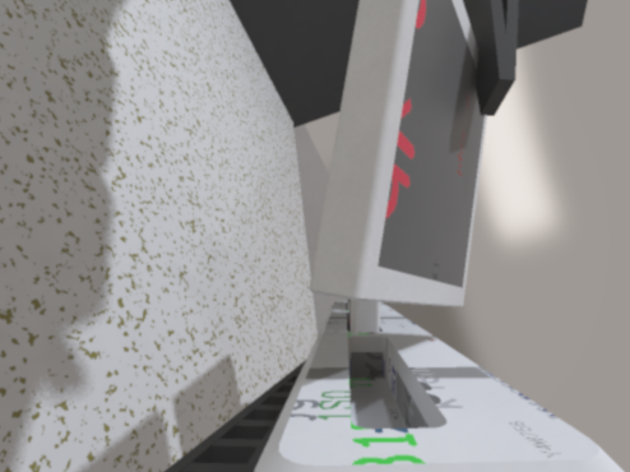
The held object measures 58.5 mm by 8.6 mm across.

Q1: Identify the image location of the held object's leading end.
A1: (409, 301)

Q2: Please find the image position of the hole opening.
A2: (376, 362)

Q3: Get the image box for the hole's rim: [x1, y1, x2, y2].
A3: [347, 336, 452, 429]

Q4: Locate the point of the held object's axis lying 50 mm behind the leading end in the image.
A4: (442, 74)

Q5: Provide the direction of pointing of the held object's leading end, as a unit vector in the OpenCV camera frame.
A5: [-0.16, 0.98, -0.11]

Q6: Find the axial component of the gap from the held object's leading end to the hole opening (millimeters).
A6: 10.7 mm

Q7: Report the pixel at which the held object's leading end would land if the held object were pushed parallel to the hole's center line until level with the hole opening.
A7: (409, 355)

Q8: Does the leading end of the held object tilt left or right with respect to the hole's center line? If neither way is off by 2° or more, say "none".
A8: Left

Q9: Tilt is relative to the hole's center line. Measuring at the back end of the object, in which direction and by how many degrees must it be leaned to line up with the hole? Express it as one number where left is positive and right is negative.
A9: +8°

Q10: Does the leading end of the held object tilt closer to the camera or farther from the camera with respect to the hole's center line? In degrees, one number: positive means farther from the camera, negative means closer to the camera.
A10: -1

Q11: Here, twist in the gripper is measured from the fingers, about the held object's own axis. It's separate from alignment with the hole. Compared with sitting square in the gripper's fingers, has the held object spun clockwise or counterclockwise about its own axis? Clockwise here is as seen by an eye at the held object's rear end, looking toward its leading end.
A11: Clockwise

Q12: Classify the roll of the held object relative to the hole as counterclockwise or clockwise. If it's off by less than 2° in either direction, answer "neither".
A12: Clockwise

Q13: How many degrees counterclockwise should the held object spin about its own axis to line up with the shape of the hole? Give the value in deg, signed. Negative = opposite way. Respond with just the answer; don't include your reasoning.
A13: 32

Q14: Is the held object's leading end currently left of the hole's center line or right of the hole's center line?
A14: Right

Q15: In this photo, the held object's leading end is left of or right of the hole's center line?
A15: Right

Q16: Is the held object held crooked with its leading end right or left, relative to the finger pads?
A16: Left

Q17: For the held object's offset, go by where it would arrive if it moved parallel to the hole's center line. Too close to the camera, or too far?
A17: Too far.

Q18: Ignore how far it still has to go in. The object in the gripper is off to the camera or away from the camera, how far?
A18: Away from the camera, 6.5 mm.
